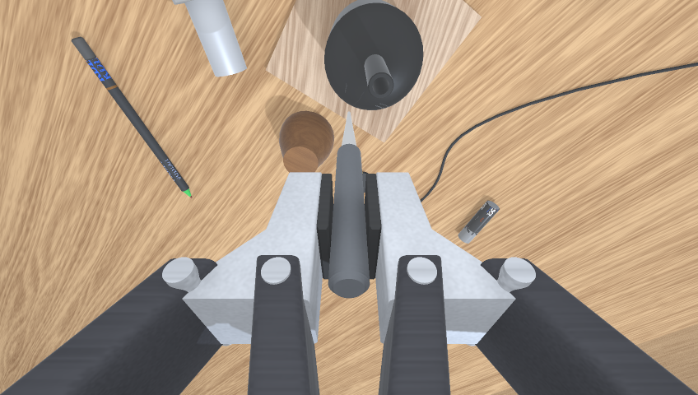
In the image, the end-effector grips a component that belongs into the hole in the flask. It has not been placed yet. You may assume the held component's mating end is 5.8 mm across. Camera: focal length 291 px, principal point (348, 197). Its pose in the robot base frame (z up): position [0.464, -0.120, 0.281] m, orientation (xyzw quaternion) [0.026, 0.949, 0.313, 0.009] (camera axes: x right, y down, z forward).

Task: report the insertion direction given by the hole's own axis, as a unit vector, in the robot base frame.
[0.00, 0.00, -1.00]
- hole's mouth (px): (380, 86)
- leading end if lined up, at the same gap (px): (382, 90)
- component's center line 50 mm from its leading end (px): (348, 174)
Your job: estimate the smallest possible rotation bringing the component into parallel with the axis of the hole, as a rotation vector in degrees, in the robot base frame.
[0, 0, 0]
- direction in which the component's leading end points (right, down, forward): [0.00, -0.60, 0.80]
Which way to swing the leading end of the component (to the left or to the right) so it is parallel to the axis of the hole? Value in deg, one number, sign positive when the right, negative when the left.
0.0
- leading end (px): (348, 112)
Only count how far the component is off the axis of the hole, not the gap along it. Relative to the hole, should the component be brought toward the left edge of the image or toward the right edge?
It should be brought toward the right edge.
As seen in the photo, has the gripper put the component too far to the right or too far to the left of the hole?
It has put it too far to the left.
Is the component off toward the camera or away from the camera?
away from the camera
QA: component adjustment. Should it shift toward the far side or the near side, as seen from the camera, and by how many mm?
Near side, 7.0 mm
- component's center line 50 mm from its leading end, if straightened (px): (348, 174)
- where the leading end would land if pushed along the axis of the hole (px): (348, 107)
